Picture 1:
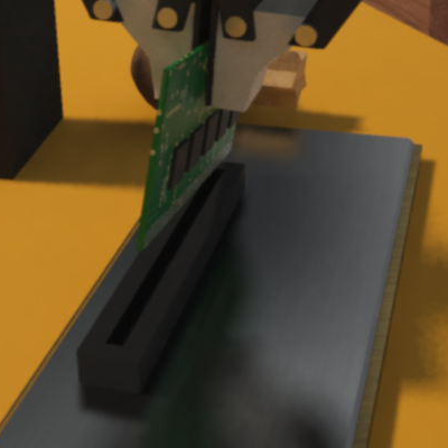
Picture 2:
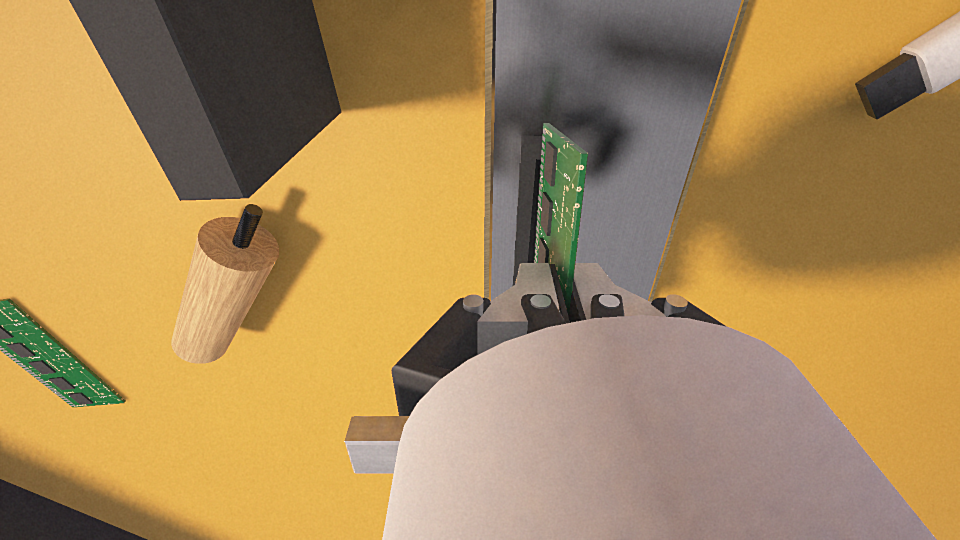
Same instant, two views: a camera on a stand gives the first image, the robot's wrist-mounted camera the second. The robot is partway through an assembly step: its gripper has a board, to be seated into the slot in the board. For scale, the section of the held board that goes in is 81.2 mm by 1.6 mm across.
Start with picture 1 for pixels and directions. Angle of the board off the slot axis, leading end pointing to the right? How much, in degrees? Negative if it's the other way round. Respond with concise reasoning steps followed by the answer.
Leading end at [190, 193]
20 mm back along its center line: [203, 114]
If it were straight, that would be at [188, 116]
The difference has a component of 15.7 px to the right
At about 4.28 px/mm, that's 15.7 / 4.28 = 3.7 mm
Its tail end leans asin(3.7 / 20) = 11° that way, so its leading end points to the left
So: -11
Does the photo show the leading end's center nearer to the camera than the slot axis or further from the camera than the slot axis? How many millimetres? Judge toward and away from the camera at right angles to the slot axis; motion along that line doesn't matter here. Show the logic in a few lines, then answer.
Picture 1: leading end at [190, 193], slot at [173, 243]
Picture 2: leading end at [537, 251], slot at [532, 269]
Let g be the gap along the axis, d the offset away from picture 1's camera, and s the offset to the right in picture 1
s ≈ 4.2 mm
In picture 1 it looks 11.9 mm out along the axis: 0.87 g + 0.49 d = 11.9
In picture 2 it looks -5.9 mm out along the axis: 0.6 g - 0.78 d - 0.15 s = -5.9
Solving: g = 6.9 mm, d = 12.1 mm
So: 12.1 mm further
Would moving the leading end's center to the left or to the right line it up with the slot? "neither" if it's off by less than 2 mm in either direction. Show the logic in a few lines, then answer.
Leading end at [190, 193], slot at [173, 243]
Gap along the axis ≈ 6.9 mm
Pushed straight in, it lands at [190, 218]
Its miss has a component of 17.8 px to the right
Scale that way ≈ 4.21 px/mm
Offset = 17.8 / 4.21 = 4.2 mm
So: Left
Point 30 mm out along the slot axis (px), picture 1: [169, 125]
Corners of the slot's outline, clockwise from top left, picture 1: [210, 167], [224, 169], [123, 346], [105, 343]
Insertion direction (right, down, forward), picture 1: [0.05, 0.92, 0.39]
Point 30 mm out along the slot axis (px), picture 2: [534, 328]
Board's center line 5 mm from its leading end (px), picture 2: [540, 258]
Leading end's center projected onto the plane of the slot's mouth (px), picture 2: [536, 239]
